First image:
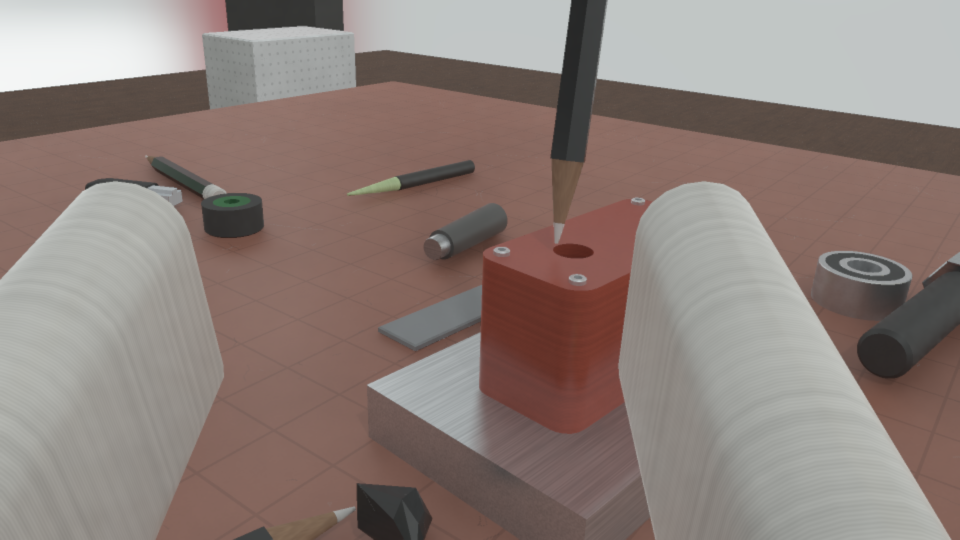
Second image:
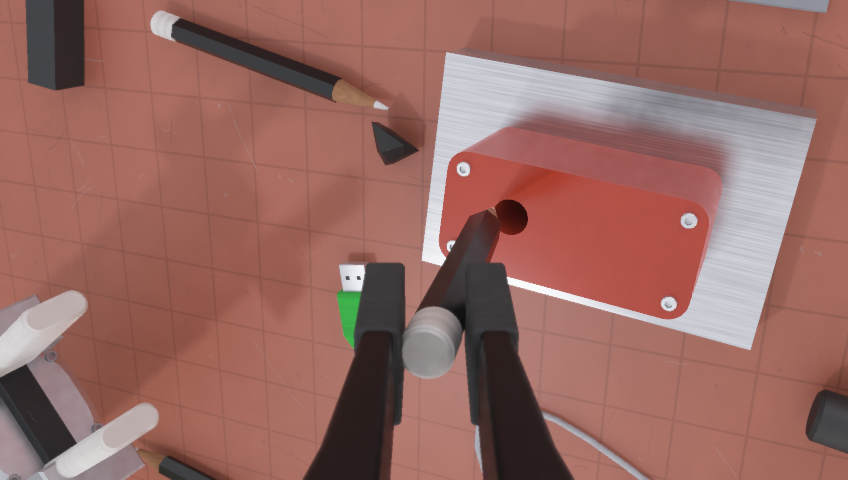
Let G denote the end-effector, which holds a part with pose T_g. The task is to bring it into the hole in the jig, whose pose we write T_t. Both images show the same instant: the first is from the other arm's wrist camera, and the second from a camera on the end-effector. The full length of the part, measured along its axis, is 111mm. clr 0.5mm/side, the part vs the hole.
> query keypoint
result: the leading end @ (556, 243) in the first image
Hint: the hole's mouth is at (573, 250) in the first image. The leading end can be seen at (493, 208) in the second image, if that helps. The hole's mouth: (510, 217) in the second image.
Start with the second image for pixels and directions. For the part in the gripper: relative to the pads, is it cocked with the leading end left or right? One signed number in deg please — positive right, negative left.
10
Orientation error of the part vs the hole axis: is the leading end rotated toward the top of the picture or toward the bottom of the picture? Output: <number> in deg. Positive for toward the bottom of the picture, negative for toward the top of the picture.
3
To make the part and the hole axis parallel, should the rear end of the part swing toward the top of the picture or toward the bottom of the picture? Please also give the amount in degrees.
3 degrees down
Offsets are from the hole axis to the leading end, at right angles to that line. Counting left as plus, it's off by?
5 mm
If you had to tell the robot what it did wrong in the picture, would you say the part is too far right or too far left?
I'd say it's too far left.
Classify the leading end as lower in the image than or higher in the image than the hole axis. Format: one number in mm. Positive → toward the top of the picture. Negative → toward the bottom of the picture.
3
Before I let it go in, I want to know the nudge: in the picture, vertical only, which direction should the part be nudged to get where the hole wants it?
Down
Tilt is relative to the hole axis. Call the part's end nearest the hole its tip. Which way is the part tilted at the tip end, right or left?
Left
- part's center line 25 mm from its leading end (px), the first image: (569, 150)
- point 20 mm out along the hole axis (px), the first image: (579, 180)
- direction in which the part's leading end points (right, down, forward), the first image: [-0.12, 0.98, 0.18]
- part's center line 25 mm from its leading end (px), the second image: (483, 229)
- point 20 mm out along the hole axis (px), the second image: (488, 236)
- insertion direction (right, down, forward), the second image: [0.39, -0.30, 0.87]
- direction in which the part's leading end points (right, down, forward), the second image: [0.18, -0.26, 0.95]
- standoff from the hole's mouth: 3 mm
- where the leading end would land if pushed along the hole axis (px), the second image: (496, 206)
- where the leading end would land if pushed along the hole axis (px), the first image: (555, 252)
